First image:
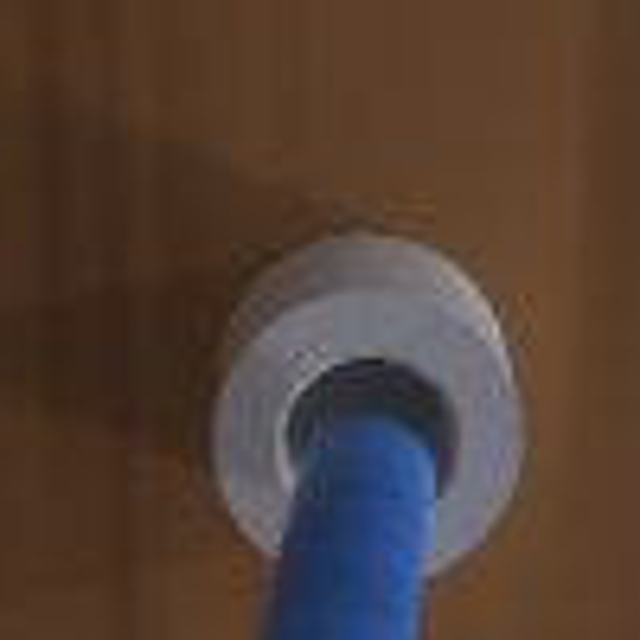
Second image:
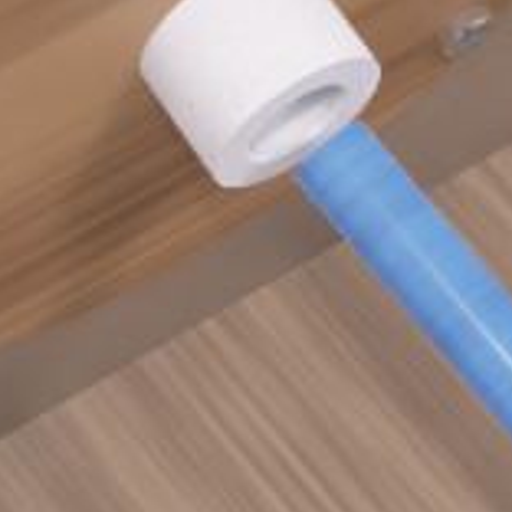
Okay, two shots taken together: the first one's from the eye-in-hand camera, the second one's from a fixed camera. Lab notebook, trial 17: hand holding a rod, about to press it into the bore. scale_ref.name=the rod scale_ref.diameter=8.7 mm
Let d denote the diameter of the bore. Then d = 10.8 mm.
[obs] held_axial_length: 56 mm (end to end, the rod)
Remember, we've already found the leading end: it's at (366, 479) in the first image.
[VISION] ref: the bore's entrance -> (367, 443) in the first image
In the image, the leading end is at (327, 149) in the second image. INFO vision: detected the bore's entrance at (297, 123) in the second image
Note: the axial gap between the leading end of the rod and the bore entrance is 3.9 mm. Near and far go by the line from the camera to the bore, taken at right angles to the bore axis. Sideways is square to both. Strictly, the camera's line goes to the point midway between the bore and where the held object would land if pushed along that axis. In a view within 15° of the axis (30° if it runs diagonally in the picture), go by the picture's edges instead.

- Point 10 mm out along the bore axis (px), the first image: (372, 495)
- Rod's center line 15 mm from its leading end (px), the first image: (345, 590)
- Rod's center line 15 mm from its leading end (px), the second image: (424, 263)
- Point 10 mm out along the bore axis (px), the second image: (353, 200)
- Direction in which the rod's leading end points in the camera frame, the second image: [-0.61, -0.77, 0.20]
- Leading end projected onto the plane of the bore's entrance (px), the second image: (306, 119)
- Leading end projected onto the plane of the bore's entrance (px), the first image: (364, 459)

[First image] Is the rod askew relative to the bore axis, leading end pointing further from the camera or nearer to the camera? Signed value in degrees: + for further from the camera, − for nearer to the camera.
-6

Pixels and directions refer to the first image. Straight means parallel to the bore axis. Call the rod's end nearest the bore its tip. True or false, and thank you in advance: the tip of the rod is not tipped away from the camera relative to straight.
True

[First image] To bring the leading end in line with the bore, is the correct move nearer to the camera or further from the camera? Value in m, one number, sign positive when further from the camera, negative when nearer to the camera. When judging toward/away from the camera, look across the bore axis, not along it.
-0.0010

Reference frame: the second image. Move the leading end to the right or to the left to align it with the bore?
Left
